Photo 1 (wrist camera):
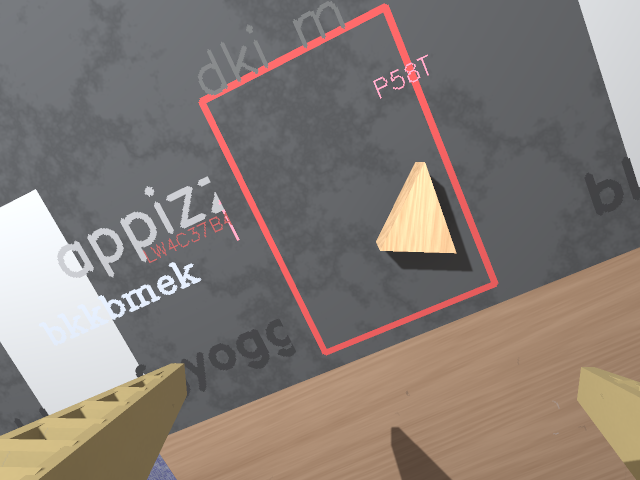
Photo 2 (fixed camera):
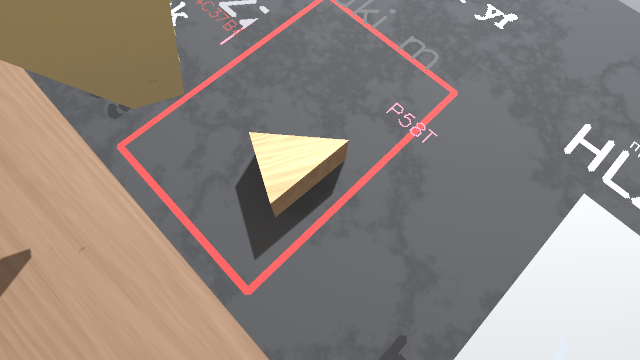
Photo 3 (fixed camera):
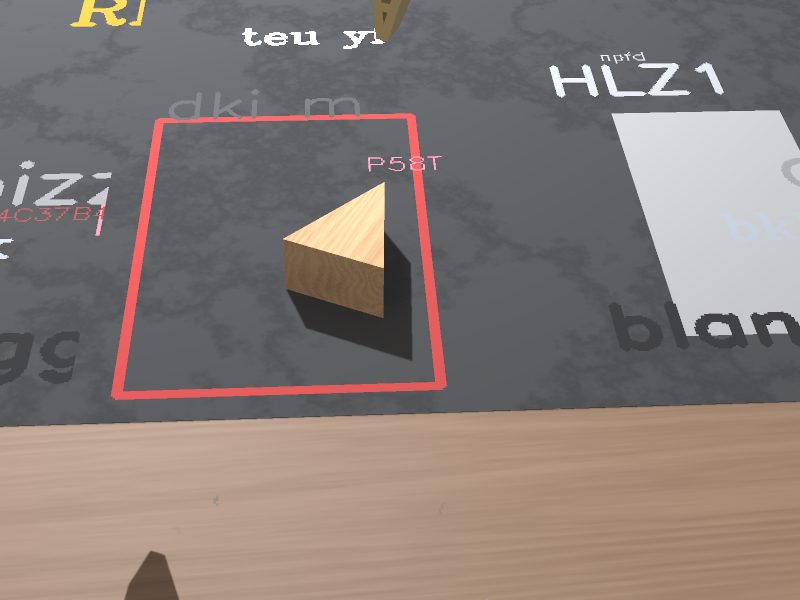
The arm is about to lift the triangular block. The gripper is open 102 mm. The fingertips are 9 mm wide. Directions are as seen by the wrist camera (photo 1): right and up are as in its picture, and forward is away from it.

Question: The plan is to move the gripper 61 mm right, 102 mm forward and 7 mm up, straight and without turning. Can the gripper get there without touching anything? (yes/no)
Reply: yes
